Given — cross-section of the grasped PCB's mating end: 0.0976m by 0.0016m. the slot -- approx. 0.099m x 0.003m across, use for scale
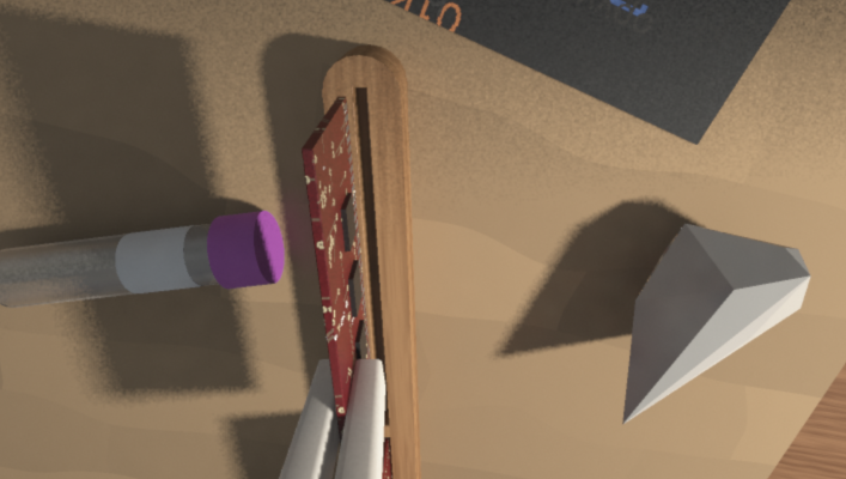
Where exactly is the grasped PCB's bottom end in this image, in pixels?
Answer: (363, 314)
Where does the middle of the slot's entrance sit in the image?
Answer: (373, 282)
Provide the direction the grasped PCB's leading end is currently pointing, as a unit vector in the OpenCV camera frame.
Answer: [-0.05, -0.44, 0.90]
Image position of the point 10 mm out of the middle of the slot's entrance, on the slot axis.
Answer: (367, 304)
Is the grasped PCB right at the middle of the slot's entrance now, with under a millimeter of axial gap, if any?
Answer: no
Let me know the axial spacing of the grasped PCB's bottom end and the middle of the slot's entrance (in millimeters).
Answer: 19 mm
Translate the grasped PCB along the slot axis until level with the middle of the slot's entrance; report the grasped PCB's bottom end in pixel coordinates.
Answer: (375, 271)
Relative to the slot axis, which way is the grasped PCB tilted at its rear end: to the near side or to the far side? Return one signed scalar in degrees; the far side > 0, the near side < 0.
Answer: -1.7
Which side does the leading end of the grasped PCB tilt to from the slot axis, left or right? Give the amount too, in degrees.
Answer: left, 2.4 degrees
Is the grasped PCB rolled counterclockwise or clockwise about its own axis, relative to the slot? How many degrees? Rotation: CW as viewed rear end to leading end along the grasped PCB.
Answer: counterclockwise, 0.7 degrees
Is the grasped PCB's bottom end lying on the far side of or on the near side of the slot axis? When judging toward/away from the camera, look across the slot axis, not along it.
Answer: near side
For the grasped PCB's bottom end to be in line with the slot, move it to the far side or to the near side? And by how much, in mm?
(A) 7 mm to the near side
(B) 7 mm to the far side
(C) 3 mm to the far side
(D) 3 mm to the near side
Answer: C
